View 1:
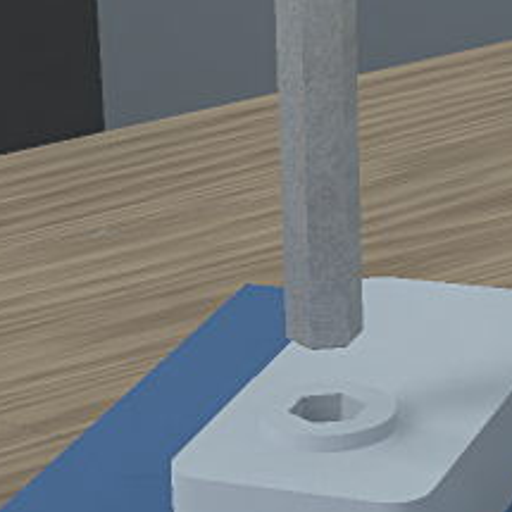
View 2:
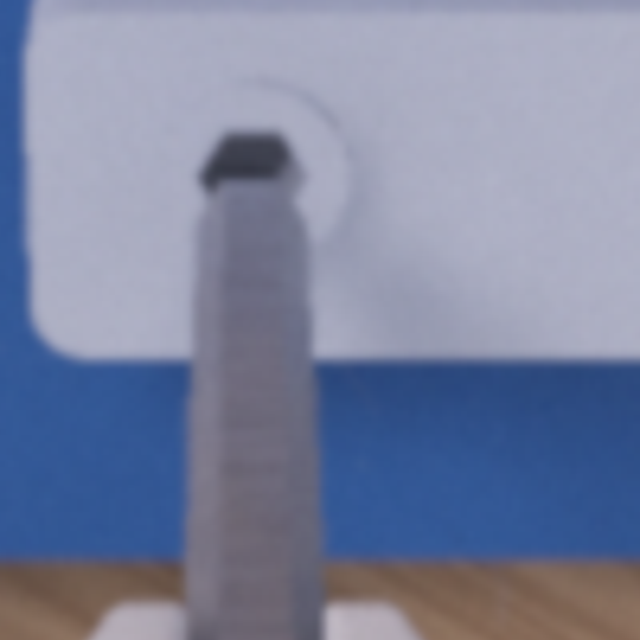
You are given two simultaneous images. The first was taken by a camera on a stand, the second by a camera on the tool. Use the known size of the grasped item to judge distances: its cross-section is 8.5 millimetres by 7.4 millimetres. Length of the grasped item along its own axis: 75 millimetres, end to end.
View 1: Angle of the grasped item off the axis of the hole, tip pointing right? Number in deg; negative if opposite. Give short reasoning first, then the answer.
Tip at [324, 338]
30 mm back along its center line: [317, 73]
If it were straight, that would be at [315, 73]
The difference has a component of 2.1 px right
At about 9.5 px/mm, that's 2.1 / 9.5 = 0.2 mm
Its tail end leans asin(0.2 / 30) = 0° that way
=> 0
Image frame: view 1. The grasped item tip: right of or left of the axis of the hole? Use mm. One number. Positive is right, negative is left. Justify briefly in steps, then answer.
Tip at [324, 338], hole at [327, 407]
Gap along the axis ≈ 8.3 mm
Pushed straight in, it lands at [327, 408]
Its miss has a component of 0.3 px left
Scale that way ≈ 9.13 px/mm
Offset = 0.3 / 9.13 = 0.0 mm
=> 0.0
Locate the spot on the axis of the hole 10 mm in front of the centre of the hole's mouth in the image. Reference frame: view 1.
[324, 323]
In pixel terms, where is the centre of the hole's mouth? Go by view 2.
[252, 177]
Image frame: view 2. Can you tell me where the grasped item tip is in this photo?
[251, 220]
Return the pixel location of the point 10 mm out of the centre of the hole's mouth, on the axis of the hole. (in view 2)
[252, 230]
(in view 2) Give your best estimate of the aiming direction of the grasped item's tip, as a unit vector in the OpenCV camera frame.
[0.00, -0.45, 0.89]
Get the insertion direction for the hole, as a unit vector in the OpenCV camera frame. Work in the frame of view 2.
[0.00, -0.45, 0.90]
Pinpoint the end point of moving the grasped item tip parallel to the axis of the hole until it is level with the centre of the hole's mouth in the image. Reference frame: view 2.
[251, 177]
